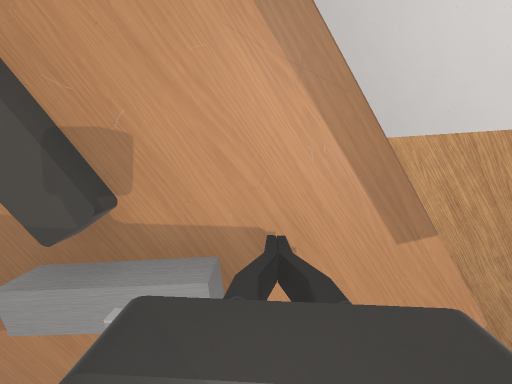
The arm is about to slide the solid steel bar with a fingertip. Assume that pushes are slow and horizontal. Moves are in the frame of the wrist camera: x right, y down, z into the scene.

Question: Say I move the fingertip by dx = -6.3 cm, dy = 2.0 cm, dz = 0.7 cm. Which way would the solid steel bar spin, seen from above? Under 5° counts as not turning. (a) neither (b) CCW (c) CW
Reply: a
